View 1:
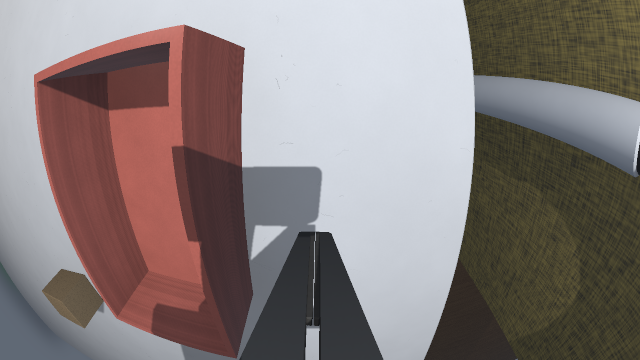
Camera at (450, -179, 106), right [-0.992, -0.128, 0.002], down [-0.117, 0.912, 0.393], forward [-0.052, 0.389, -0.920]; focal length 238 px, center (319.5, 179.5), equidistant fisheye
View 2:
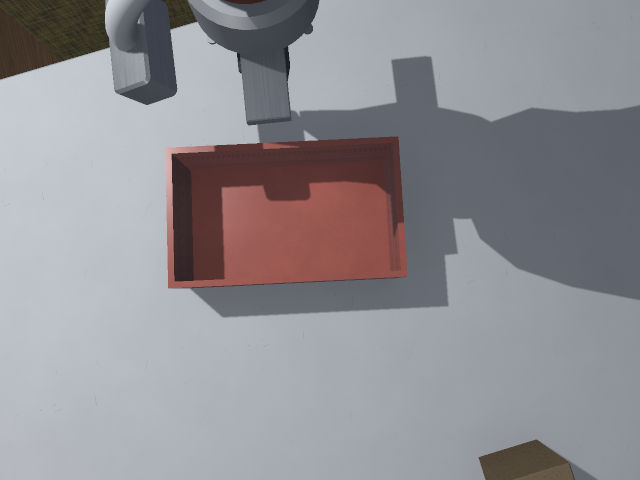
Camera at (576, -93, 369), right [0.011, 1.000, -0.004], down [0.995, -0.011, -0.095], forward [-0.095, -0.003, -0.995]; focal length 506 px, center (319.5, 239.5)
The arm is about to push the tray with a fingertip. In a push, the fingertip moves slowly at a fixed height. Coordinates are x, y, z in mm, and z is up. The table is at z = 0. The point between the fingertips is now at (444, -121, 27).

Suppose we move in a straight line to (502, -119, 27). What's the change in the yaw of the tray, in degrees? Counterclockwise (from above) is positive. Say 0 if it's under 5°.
0

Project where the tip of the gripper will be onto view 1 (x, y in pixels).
(184, 220)

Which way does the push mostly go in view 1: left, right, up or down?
left

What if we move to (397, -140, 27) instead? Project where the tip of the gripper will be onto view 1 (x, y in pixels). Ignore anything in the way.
(432, 207)

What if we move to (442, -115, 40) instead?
(316, 268)
